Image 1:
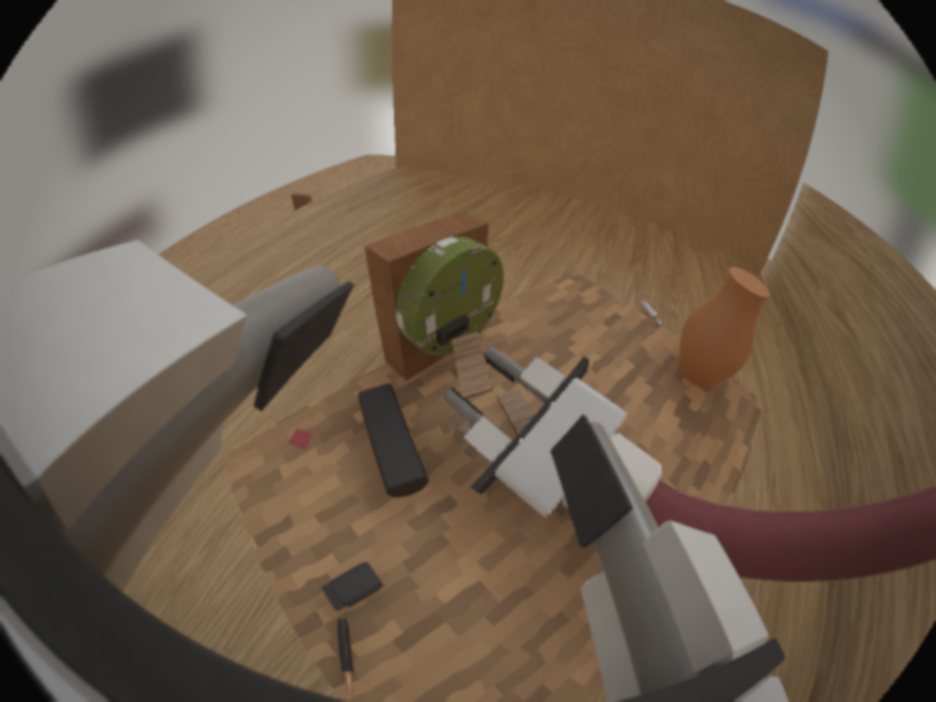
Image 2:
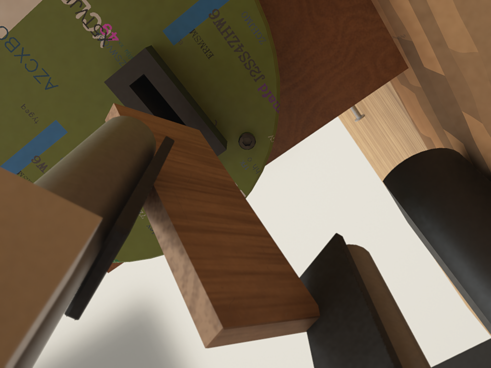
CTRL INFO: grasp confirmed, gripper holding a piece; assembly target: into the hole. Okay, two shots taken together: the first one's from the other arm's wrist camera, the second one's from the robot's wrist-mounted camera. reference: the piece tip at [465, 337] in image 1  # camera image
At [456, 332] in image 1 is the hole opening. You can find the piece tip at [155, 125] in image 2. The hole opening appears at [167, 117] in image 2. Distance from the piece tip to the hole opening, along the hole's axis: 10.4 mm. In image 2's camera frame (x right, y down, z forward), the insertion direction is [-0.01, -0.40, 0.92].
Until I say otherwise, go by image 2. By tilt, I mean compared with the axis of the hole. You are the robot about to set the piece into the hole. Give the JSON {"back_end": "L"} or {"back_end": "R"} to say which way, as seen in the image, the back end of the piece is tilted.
{"back_end": "R"}
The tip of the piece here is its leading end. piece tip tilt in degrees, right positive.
-26
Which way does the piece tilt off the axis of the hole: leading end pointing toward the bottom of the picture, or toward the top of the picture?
Up
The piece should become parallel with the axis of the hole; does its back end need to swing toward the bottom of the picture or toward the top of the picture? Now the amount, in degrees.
Up, 21°
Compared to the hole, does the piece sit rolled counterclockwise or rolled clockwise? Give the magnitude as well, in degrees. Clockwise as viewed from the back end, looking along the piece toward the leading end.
Counterclockwise, 22°
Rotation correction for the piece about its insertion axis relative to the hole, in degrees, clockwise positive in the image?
+22
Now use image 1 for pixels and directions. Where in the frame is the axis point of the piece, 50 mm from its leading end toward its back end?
[476, 388]
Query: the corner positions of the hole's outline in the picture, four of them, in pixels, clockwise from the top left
[445, 336], [466, 323], [465, 328], [445, 340]
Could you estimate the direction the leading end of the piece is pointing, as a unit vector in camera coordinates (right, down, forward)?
[-0.17, -0.79, 0.58]
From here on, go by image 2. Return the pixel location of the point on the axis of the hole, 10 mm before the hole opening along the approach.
[160, 127]
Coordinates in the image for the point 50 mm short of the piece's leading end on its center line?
[256, 303]
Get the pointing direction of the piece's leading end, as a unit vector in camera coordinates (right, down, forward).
[-0.46, -0.65, 0.61]
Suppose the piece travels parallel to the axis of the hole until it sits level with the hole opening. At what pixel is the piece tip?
[163, 114]
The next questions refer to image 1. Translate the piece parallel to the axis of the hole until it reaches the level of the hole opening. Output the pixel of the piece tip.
[457, 331]
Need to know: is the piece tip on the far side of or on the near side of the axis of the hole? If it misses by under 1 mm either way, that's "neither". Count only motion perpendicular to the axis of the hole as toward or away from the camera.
neither
